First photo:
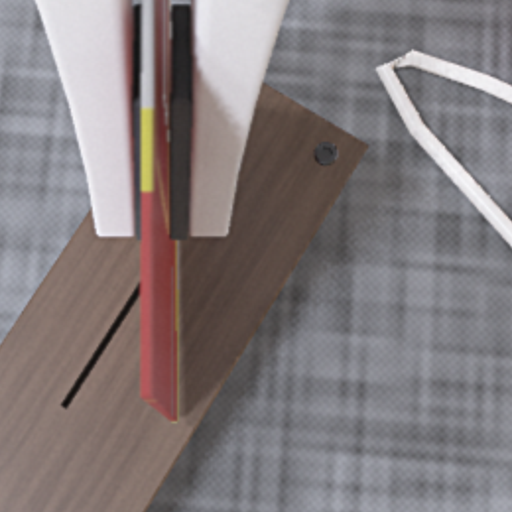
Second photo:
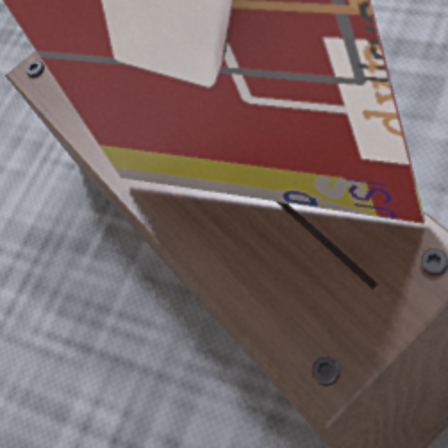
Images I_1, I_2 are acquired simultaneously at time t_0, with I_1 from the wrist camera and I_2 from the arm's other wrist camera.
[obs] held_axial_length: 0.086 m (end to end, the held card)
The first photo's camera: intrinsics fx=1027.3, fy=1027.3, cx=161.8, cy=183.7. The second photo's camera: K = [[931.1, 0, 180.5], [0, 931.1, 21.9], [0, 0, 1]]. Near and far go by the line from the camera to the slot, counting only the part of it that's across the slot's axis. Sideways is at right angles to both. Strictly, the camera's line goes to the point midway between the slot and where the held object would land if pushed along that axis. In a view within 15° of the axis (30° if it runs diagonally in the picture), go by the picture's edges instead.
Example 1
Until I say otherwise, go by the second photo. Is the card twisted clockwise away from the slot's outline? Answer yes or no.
No
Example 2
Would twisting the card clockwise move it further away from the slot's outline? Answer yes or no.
No
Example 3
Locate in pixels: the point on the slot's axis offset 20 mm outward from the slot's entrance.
[225, 119]
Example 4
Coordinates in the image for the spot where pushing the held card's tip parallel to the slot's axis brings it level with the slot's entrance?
[264, 202]
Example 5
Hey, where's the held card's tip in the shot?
[261, 197]
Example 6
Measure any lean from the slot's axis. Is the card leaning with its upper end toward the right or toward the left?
Its upper end is leaning toward the right.
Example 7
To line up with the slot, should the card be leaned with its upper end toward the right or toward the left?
Its upper end should be leaned toward the left.
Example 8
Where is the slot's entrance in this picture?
[261, 184]
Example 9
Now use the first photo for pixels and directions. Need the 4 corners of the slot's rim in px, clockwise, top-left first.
[234, 133], [241, 137], [70, 404], [63, 399]
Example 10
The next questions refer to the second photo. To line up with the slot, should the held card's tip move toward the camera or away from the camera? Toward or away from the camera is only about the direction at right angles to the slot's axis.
away
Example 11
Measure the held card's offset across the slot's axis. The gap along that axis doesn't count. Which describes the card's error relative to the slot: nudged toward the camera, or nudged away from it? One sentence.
It's nudged toward the camera.
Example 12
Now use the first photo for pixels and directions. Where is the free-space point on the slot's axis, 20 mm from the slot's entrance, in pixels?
[152, 244]
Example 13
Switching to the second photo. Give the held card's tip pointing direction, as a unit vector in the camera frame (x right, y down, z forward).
[0.31, 0.65, 0.70]
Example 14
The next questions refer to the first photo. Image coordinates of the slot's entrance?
[154, 264]
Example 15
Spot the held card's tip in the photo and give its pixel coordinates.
[175, 253]
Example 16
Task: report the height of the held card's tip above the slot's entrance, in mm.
1.8
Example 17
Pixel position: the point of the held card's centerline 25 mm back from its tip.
[170, 220]
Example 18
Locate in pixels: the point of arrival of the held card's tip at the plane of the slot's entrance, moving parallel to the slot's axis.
[175, 255]
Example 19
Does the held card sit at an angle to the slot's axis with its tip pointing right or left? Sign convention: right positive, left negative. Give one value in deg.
2
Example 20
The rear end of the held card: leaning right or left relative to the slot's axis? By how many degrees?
2° left
